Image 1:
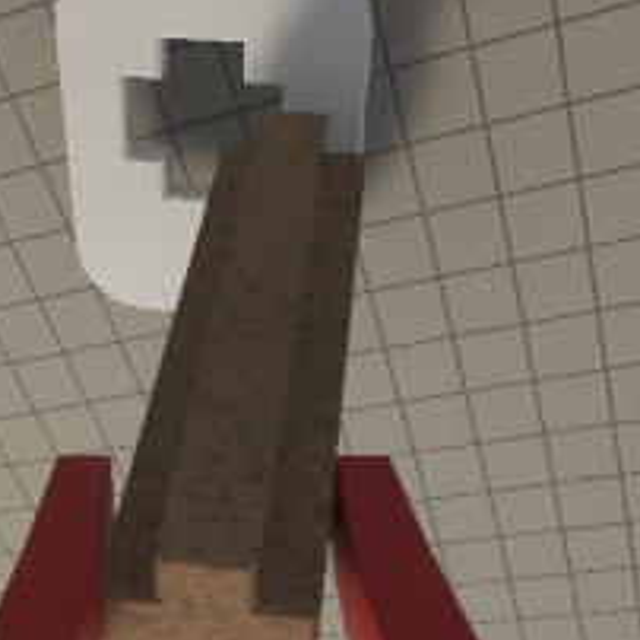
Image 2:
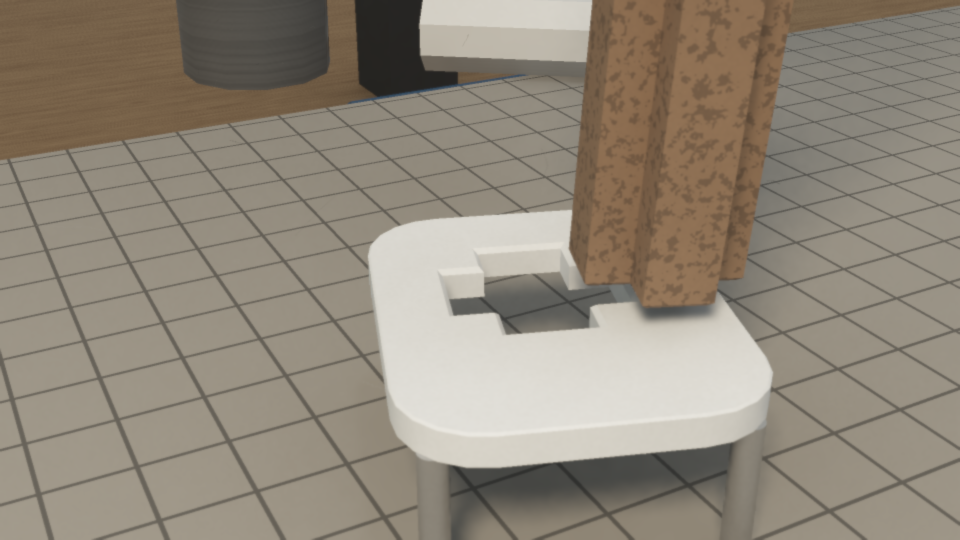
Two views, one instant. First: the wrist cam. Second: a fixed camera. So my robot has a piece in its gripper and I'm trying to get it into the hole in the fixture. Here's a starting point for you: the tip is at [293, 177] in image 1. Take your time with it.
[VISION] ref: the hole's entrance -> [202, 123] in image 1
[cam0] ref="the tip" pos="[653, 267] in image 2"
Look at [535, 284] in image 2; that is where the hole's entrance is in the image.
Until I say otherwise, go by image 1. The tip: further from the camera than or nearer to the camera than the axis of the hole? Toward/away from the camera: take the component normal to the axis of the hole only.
further

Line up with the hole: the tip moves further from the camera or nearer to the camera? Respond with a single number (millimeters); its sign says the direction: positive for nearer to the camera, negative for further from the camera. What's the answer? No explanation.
0.6

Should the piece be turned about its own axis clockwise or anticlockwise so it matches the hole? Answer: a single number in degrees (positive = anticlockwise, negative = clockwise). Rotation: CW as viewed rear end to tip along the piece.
0

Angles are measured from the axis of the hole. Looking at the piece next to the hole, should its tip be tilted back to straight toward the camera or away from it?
Its tip should be tilted back away from the camera.

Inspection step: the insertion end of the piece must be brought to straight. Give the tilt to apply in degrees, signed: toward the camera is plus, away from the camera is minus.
-2°

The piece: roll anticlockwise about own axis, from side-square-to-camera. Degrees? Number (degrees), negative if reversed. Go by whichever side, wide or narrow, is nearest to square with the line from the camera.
8

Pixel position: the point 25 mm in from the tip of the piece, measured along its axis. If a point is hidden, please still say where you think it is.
[280, 247]

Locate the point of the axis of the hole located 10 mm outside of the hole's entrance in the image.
[191, 144]

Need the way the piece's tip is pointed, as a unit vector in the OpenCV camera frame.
[0.16, -0.70, 0.69]

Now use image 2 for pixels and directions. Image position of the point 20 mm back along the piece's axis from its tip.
[668, 160]

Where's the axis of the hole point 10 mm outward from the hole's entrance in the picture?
[536, 233]

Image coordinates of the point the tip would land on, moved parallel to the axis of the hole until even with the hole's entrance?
[651, 295]

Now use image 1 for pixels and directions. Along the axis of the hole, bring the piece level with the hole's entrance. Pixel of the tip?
[297, 165]
